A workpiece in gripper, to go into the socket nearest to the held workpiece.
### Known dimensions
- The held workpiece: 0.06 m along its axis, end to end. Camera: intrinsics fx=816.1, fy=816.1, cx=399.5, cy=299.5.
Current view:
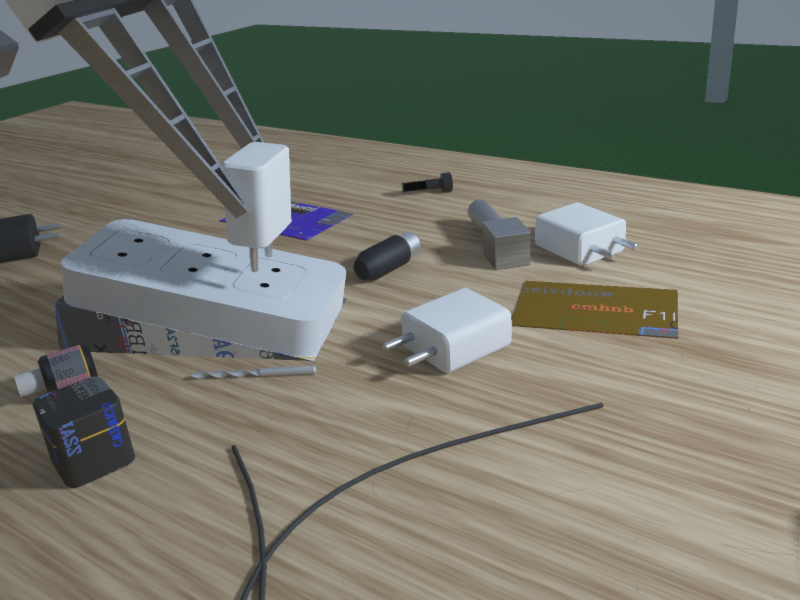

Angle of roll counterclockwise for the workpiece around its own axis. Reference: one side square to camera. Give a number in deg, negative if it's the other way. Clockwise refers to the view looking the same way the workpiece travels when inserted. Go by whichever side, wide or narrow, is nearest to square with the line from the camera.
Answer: -23.8
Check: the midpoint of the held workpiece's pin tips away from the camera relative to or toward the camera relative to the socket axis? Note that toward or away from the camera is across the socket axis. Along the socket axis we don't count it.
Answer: toward
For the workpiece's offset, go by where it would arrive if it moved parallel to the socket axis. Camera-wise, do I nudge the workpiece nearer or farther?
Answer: farther
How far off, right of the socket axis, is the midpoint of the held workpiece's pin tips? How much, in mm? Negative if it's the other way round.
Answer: -5
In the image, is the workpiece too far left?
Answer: Yes
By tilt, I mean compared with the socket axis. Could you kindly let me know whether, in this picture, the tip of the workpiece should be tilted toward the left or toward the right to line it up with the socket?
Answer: The tip should be tilted toward the left.
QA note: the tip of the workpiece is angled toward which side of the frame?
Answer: Right
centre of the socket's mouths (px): (270, 277)
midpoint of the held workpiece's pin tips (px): (261, 263)
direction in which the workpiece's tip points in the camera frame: [-0.03, 0.88, 0.47]
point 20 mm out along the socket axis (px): (272, 244)
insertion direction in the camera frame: [-0.13, 0.86, 0.49]
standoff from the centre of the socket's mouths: 14 mm
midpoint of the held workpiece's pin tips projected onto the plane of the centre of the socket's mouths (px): (260, 286)
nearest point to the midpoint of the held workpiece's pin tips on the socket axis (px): (271, 254)
